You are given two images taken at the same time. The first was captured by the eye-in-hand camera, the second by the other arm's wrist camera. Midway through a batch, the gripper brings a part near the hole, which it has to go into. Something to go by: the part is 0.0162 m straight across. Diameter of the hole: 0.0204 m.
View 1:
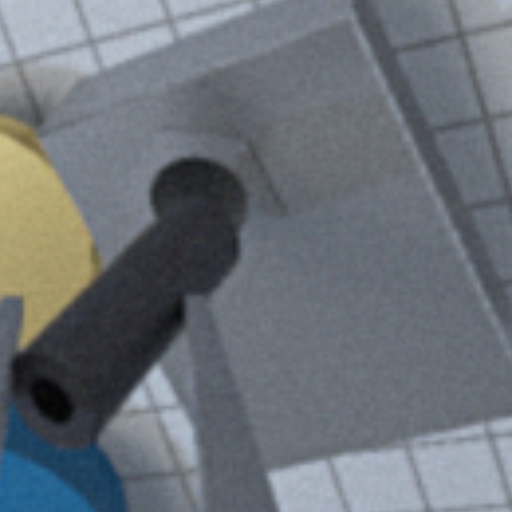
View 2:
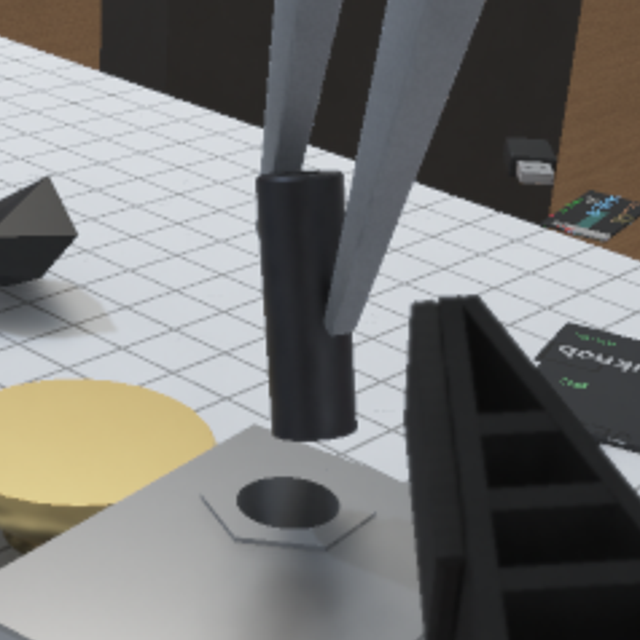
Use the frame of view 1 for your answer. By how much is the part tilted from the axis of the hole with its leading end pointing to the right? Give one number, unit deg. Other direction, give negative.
15
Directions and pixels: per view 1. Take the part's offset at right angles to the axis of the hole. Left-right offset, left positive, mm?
-2.5 mm
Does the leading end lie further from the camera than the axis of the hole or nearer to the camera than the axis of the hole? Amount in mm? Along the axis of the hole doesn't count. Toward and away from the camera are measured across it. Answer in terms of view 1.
Nearer, 3.4 mm
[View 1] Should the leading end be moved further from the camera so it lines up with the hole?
Yes
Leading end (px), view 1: [200, 237]
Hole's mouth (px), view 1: [198, 202]
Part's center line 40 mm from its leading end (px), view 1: [83, 366]
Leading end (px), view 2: [314, 431]
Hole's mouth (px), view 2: [288, 502]
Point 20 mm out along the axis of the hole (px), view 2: [295, 411]
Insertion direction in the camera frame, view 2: [-0.08, 0.87, 0.49]
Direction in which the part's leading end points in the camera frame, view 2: [0.05, 0.96, 0.27]
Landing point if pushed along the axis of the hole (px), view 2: [308, 507]
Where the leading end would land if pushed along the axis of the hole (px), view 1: [215, 192]
